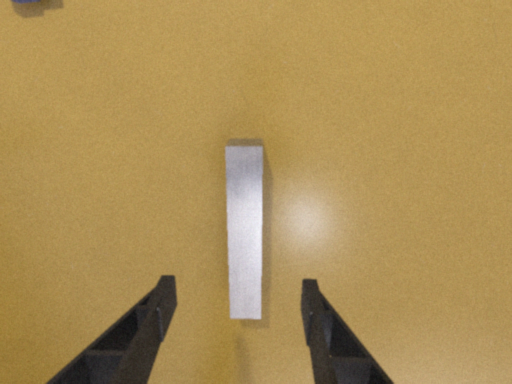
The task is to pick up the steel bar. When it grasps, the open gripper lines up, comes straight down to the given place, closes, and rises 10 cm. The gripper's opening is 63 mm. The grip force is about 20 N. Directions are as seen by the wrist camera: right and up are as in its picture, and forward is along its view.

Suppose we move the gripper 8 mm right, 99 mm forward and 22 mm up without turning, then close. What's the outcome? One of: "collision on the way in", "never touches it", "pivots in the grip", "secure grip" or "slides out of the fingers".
secure grip
